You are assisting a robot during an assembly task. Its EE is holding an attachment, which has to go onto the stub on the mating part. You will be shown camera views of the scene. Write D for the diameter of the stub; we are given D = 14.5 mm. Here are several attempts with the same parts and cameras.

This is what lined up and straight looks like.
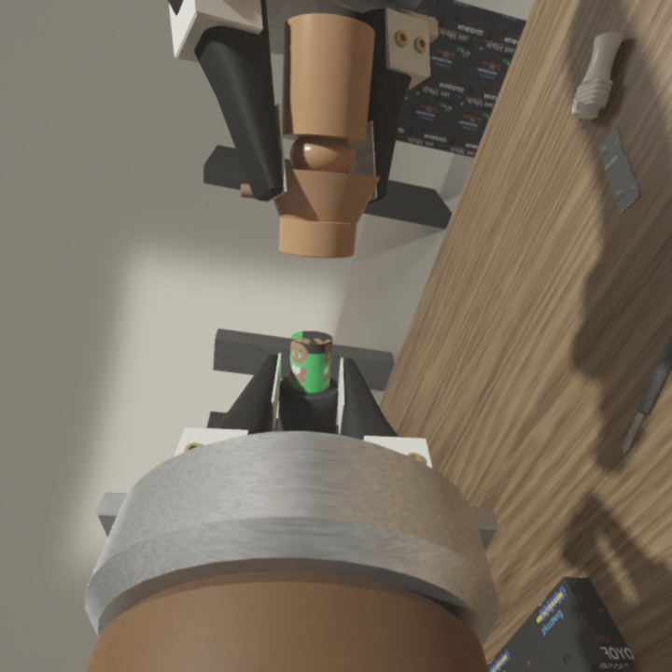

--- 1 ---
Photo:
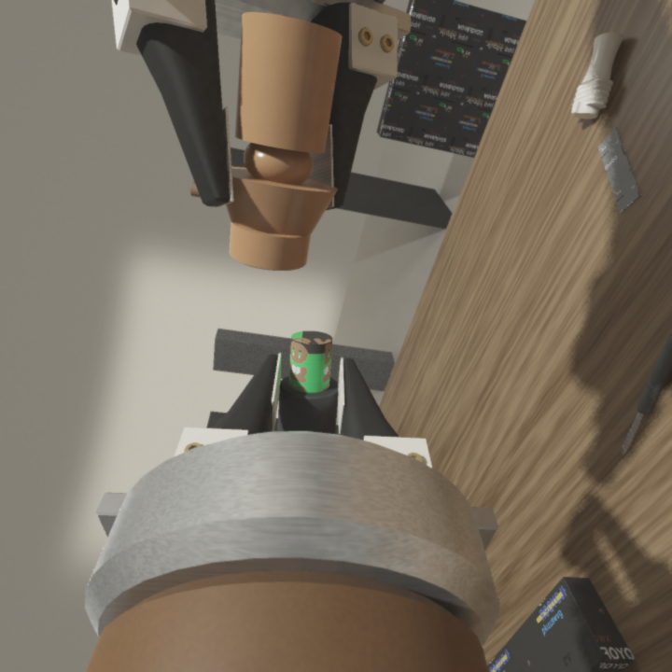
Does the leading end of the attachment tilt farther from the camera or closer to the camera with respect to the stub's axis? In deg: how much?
Farther, 8.7°
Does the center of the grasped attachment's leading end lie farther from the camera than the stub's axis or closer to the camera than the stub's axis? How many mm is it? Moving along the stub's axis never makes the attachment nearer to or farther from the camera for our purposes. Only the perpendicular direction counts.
Closer, 2.1 mm

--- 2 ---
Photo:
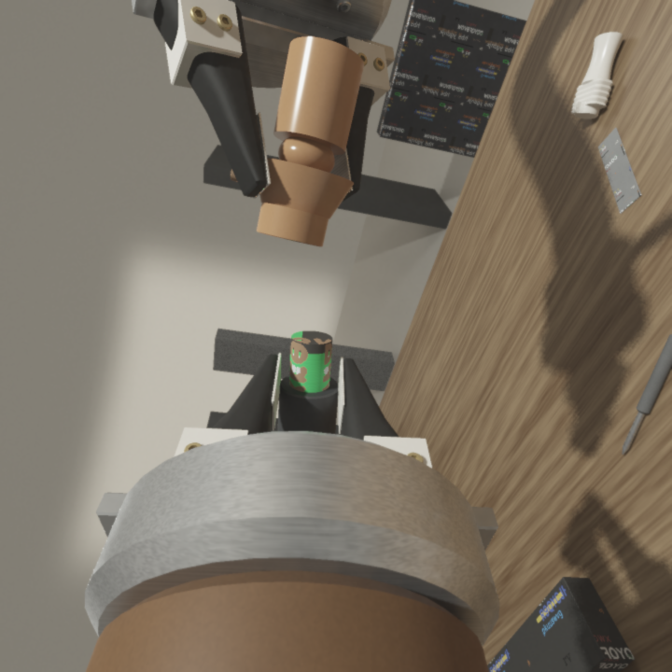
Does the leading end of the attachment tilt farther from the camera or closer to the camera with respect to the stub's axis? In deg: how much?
Closer, 5.5°
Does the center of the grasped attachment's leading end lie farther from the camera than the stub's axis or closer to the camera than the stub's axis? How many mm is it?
Farther, 19.5 mm

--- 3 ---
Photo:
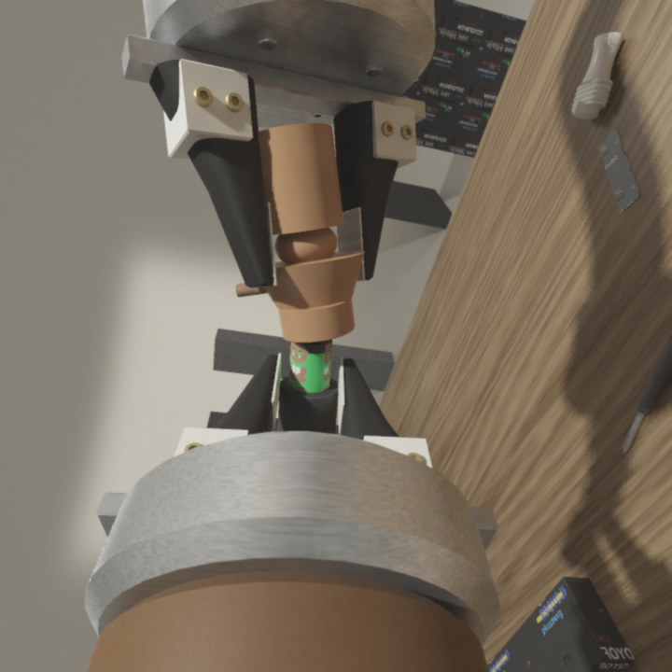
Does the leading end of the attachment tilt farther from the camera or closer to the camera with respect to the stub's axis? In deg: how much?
Closer, 2.5°
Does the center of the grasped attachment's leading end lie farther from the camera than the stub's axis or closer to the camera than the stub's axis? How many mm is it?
Closer, 4.4 mm

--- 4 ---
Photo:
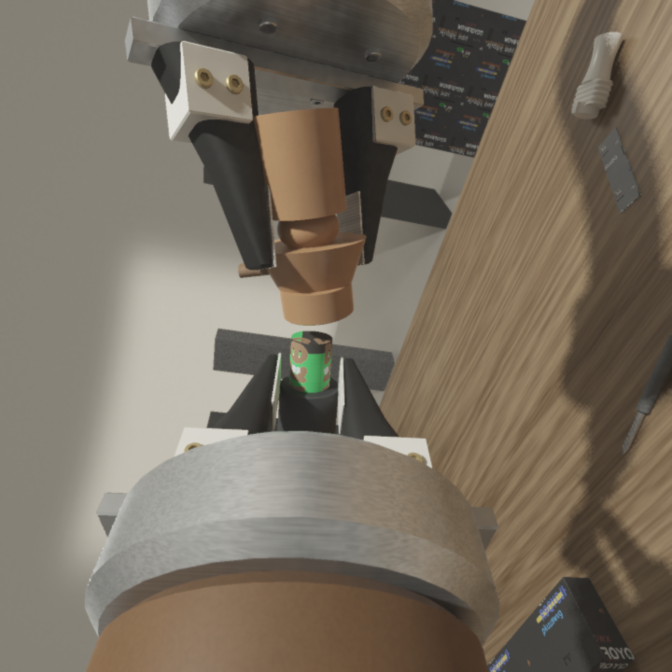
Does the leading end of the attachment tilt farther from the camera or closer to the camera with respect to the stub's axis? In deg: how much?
Farther, 5.6°
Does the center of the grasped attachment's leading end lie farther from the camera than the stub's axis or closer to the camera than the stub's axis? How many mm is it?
Farther, 2.1 mm

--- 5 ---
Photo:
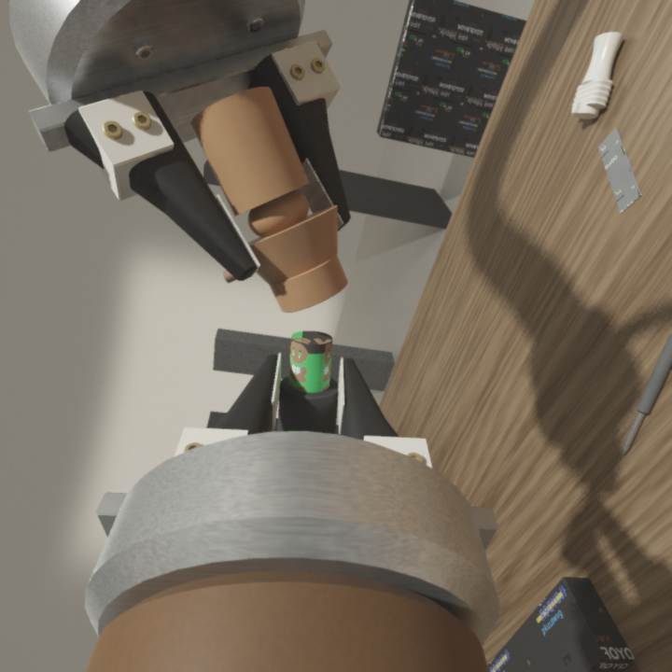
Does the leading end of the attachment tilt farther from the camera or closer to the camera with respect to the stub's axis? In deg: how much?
Farther, 1.0°
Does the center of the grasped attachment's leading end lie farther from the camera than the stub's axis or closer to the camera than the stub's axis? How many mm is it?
Farther, 0.1 mm

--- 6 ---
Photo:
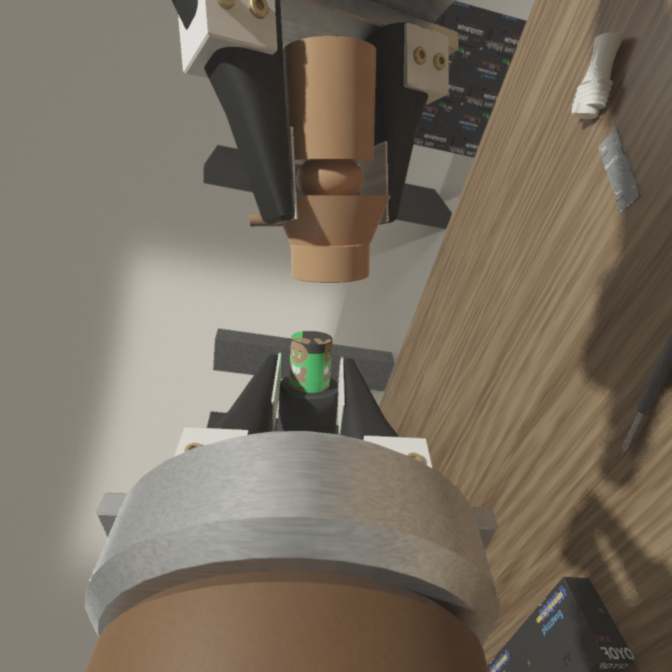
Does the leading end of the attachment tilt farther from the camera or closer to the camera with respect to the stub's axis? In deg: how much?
Closer, 0.9°
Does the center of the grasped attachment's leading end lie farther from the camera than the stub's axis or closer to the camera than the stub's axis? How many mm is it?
Closer, 6.2 mm

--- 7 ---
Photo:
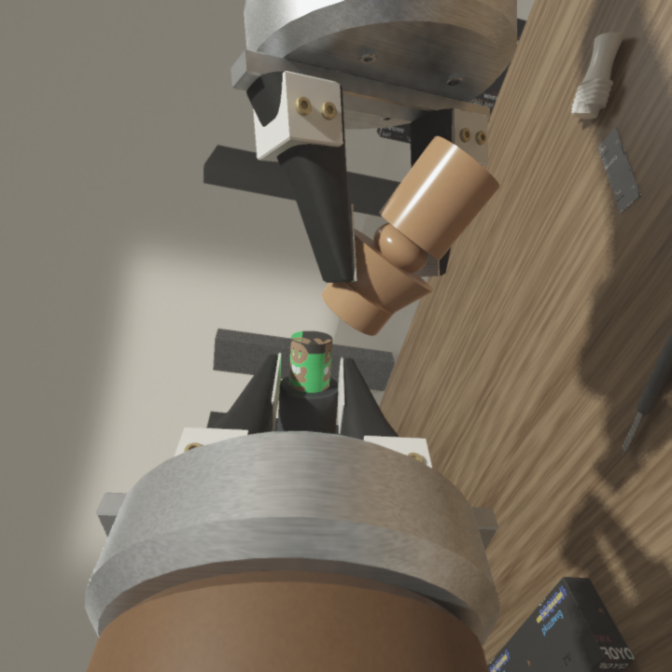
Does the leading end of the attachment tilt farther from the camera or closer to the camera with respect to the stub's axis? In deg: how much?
Farther, 3.9°
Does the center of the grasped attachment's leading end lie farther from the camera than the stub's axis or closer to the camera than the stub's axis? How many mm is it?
Farther, 6.3 mm
